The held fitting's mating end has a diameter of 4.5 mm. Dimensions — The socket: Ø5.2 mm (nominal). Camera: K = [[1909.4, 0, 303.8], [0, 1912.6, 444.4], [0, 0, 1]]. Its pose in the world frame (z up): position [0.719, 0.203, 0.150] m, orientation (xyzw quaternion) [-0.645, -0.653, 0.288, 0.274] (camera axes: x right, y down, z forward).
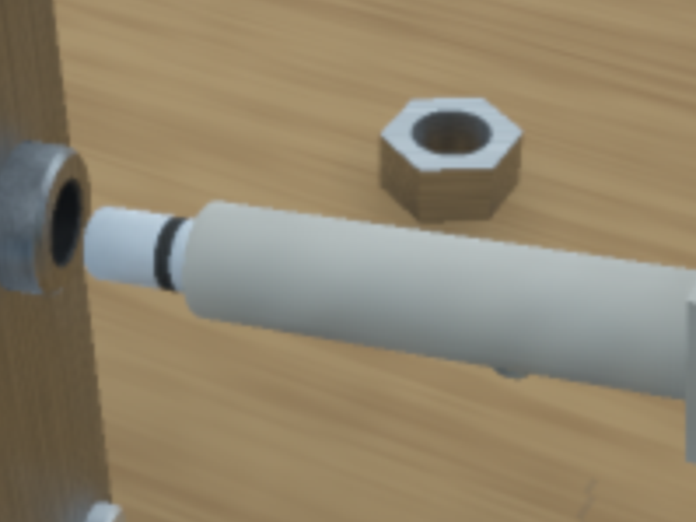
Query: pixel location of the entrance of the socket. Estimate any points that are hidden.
[67, 222]
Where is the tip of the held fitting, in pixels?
[100, 242]
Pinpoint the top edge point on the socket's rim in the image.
[72, 181]
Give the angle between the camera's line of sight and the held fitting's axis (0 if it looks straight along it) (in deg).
60.7
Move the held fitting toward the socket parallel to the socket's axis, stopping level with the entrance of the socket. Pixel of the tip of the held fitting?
[69, 237]
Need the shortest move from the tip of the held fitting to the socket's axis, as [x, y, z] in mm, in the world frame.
[0.0, 0.0, 1.2]
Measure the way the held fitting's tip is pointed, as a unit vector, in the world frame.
[-0.38, -0.92, -0.12]
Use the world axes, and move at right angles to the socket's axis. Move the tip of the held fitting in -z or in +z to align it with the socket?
+z
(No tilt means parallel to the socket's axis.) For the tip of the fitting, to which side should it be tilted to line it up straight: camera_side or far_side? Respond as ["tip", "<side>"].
["tip", "camera_side"]
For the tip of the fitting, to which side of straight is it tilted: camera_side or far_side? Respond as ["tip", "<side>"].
["tip", "far_side"]
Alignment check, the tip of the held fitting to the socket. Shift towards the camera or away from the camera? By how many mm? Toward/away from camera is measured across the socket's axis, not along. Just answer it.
0.8 mm towards
